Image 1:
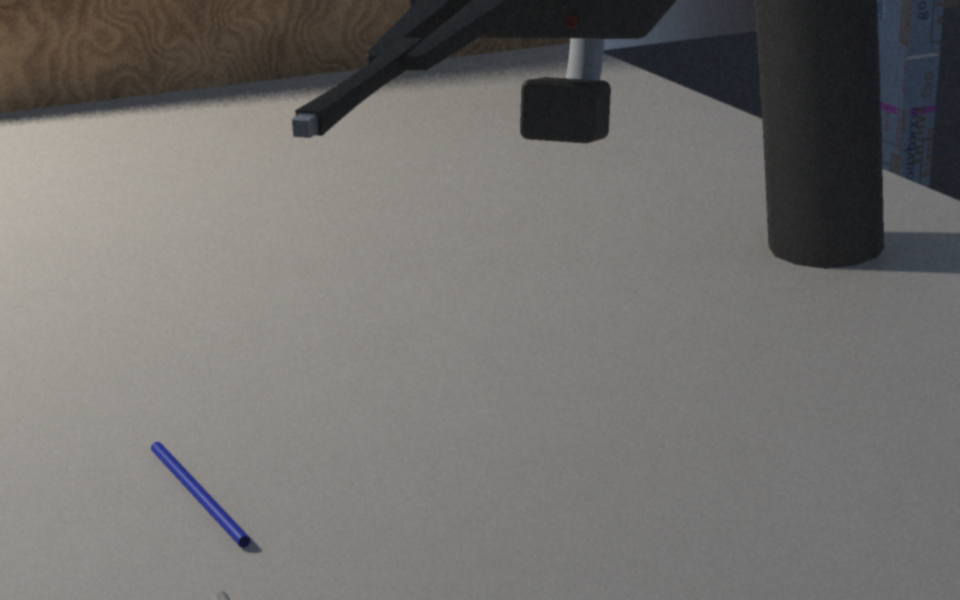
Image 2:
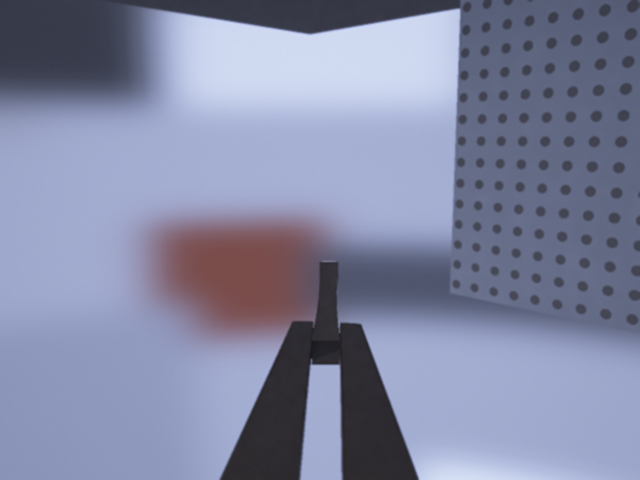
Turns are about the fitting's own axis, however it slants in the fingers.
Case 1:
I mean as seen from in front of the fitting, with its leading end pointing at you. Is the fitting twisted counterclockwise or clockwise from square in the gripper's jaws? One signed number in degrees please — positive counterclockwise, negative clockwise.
-2

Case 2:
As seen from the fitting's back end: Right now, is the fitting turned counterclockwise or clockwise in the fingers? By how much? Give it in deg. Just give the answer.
2° counterclockwise

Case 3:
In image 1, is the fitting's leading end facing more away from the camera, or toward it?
Toward

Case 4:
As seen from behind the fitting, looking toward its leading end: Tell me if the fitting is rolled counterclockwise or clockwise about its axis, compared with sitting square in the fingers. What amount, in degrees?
2° counterclockwise
